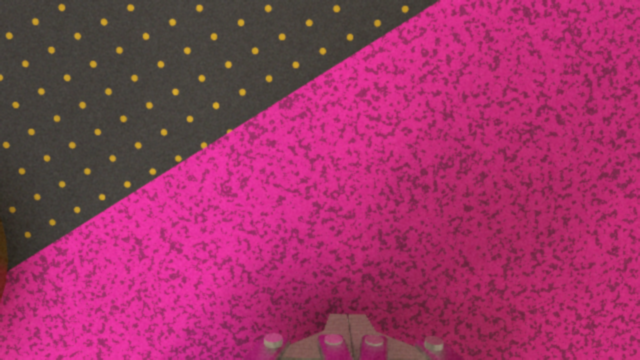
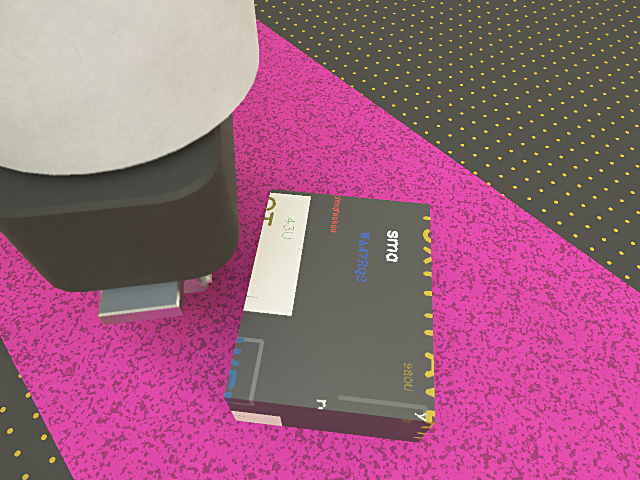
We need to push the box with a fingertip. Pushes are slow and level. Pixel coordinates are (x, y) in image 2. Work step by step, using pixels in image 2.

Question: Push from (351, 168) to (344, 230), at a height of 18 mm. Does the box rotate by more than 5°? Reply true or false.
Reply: Center of mass: (338, 305)
Looking along the push, its line passes 1 mm right of the center of mass.
That leaves almost no lever to turn it.
Answer: false
